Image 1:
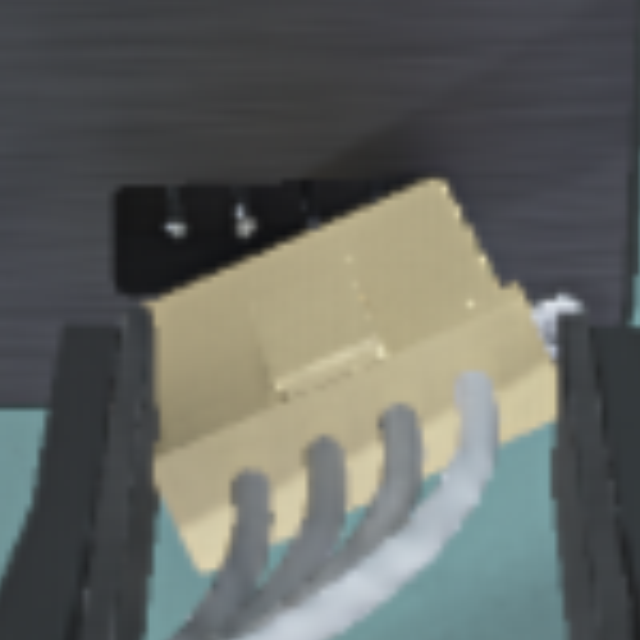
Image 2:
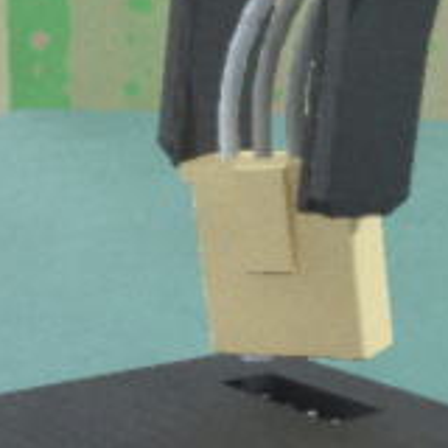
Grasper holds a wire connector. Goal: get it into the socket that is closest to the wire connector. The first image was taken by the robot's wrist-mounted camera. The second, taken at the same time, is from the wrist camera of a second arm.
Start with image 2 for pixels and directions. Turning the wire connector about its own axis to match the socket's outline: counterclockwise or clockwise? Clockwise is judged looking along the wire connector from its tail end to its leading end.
Clockwise
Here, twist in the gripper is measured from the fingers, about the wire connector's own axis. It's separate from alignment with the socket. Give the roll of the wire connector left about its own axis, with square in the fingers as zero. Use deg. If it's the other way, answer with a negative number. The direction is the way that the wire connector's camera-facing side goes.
-23
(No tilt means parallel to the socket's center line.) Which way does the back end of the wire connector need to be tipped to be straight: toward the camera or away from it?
The back end needs to be tipped away from the camera.
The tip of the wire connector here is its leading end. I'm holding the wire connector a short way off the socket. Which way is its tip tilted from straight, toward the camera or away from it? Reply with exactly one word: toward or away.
away
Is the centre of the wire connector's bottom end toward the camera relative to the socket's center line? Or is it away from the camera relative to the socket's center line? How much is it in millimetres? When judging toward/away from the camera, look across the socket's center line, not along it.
1.6 mm away
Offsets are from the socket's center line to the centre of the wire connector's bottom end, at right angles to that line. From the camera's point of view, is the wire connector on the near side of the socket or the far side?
The far side.
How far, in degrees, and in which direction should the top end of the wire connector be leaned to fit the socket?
6° to the right
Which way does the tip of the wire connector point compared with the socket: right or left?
Right
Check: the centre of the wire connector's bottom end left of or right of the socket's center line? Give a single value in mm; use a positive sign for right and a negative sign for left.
+0.2
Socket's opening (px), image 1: (282, 236)
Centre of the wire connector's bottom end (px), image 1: (307, 289)
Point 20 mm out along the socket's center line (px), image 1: (309, 398)
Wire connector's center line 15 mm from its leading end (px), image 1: (343, 388)
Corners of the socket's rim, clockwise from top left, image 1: (110, 186), (452, 174), (450, 284), (114, 296)
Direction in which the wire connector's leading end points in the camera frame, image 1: [-0.16, -0.22, 0.96]
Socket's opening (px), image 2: (299, 396)
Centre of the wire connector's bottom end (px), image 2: (301, 349)
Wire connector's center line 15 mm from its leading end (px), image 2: (286, 216)
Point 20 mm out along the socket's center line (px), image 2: (300, 216)
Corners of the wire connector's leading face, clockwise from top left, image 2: (210, 353), (241, 337), (395, 344), (366, 362)
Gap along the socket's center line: 5.0 mm
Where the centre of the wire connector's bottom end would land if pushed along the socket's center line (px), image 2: (301, 392)
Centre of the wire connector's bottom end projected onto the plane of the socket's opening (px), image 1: (300, 252)
